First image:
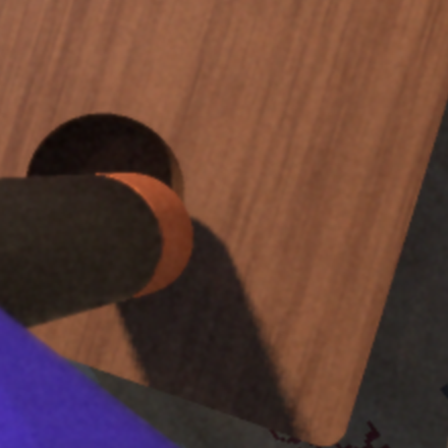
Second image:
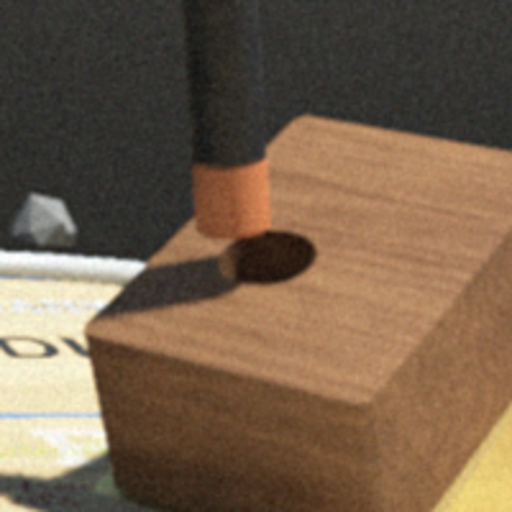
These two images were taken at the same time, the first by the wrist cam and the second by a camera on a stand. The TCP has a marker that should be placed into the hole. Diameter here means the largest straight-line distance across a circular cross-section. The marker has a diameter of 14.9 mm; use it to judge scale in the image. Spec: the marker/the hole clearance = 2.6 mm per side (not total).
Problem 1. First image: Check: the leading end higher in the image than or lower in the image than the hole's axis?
lower
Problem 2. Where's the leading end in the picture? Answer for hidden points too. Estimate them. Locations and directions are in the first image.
(133, 233)
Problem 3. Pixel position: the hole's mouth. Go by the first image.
(103, 190)
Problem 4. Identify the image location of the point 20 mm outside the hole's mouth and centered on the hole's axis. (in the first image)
(109, 193)
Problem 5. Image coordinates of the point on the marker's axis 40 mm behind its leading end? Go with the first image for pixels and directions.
(17, 251)
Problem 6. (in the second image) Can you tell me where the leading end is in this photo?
(233, 231)
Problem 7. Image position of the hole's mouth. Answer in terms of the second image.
(267, 257)
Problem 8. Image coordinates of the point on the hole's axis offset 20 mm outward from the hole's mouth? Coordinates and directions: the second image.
(254, 172)
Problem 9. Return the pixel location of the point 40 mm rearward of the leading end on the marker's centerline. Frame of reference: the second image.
(221, 33)
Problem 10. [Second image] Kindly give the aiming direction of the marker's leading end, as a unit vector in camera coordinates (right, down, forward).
[0.07, 0.99, 0.14]
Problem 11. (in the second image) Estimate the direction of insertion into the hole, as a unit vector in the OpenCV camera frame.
[0.16, 0.88, 0.44]
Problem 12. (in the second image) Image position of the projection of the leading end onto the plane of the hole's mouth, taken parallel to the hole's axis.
(238, 265)
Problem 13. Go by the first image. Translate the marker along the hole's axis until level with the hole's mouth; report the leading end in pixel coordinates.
(130, 230)
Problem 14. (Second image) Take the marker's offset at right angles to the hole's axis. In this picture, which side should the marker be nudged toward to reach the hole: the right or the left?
It should be nudged toward the right.
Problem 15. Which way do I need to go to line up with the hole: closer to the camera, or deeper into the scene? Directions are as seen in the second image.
Deeper into the scene.
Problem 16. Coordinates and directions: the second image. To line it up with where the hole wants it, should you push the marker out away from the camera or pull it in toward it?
Push out
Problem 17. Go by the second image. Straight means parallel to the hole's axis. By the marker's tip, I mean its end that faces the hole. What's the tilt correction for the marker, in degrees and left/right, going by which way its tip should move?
5° right
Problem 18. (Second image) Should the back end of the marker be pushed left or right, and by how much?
Left, 5°
